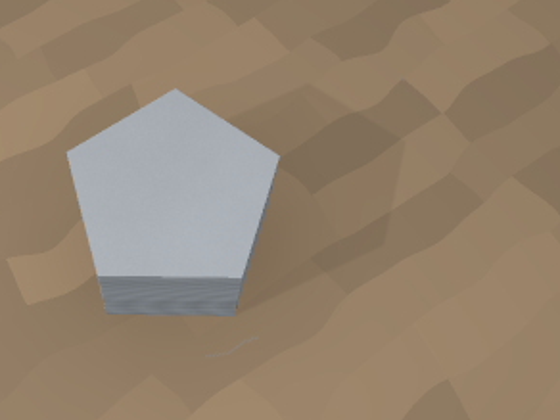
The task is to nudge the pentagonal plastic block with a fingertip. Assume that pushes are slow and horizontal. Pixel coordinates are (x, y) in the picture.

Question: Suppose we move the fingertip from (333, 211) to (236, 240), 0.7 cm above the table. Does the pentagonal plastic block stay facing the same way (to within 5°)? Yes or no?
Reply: No
